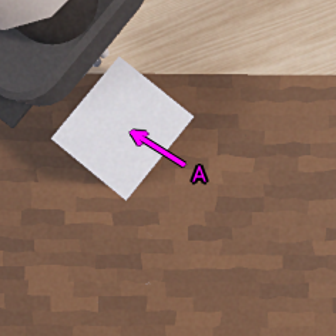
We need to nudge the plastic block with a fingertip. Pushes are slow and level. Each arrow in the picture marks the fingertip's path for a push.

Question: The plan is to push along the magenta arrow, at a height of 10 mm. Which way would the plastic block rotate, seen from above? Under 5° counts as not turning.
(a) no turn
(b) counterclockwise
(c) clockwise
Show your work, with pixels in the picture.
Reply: The push goes from (183, 164) to (132, 132).
In the picture, it goes mostly left.
The center of mass is at (126, 128).
The push's line passes through the center of mass.
Pushing left, through the center of mass, slides it with almost no turn.
Answer: a
